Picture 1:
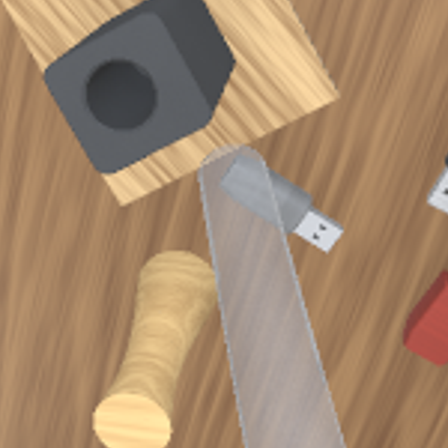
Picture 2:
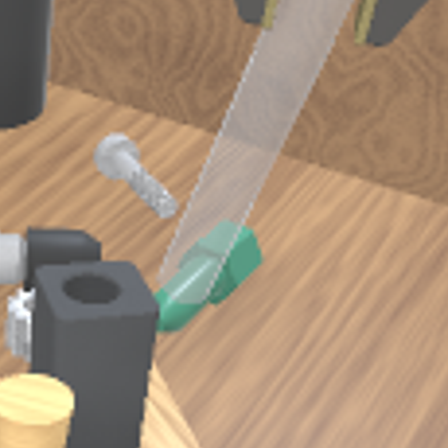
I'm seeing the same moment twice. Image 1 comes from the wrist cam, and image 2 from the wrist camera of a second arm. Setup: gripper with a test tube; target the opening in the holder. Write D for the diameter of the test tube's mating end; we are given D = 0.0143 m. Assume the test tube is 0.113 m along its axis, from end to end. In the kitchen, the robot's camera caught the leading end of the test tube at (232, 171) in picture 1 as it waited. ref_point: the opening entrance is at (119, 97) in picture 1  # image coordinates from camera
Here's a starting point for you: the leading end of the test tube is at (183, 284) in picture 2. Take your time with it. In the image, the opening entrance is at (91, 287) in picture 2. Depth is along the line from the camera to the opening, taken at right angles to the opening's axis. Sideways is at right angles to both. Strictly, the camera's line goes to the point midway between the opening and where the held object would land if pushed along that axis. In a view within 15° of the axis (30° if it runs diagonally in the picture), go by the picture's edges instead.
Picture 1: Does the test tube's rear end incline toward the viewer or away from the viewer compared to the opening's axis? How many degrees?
7° away
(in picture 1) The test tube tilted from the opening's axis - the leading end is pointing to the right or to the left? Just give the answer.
left
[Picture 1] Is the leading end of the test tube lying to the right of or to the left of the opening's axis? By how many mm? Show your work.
Leading end at (232, 171), opening at (119, 97)
Gap along the axis ≈ 13.7 mm
Pushed straight in, it lands at (238, 151)
Its miss has a component of 130.1 px to the right
Scale that way ≈ 4.5 px/mm
Offset = 130.1 / 4.5 = 28.9 mm
Answer: 28.9 mm right
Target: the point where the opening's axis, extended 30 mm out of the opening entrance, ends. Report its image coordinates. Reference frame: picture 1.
(87, 135)
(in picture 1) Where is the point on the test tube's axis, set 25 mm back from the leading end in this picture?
(248, 243)
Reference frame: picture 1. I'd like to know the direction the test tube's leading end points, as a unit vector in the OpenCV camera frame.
[-0.19, -0.47, 0.86]
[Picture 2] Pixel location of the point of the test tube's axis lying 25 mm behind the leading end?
(212, 219)
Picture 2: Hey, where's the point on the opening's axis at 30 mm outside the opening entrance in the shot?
(101, 192)
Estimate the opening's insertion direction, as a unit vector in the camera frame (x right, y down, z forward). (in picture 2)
[-0.09, 0.78, 0.62]
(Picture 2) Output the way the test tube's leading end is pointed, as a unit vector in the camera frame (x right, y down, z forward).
[-0.23, 0.55, 0.80]
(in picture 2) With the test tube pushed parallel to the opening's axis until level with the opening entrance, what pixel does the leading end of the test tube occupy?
(176, 327)
